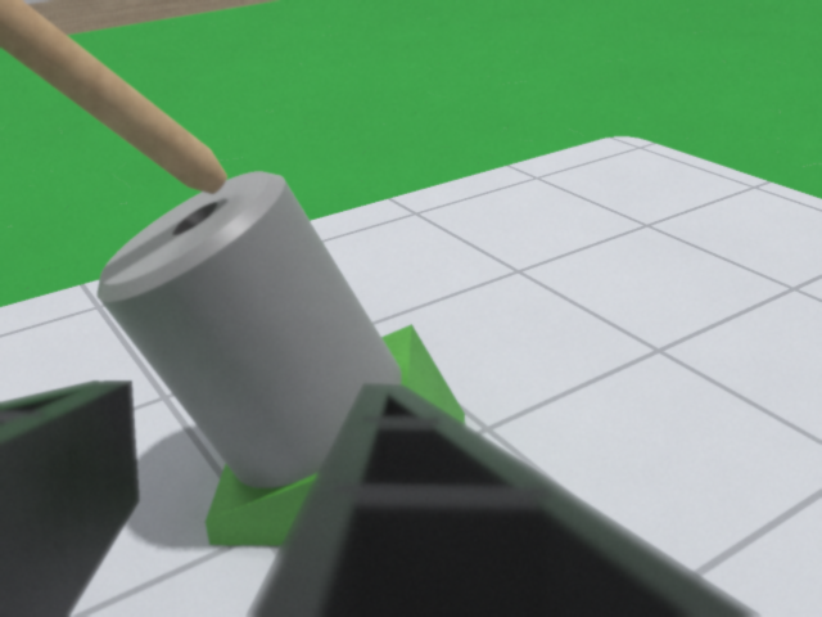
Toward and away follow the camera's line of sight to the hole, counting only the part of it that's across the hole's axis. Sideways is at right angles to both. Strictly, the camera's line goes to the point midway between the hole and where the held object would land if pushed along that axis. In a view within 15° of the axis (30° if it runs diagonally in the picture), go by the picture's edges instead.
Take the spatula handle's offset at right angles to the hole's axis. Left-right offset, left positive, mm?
-6.2 mm
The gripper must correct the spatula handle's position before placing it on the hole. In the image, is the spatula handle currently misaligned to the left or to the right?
To the right
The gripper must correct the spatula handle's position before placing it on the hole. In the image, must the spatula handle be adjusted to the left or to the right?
To the left
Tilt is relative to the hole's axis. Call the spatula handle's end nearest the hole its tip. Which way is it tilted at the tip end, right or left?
right
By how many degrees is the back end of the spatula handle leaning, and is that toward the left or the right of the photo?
18.7°, toward the left.
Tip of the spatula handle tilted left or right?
Right
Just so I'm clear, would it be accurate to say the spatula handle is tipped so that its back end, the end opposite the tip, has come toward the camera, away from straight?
Yes
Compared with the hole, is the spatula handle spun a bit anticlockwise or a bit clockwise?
anticlockwise
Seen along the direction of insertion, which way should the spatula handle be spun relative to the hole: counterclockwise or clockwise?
It should be spun clockwise.
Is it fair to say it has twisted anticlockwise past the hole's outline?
Yes
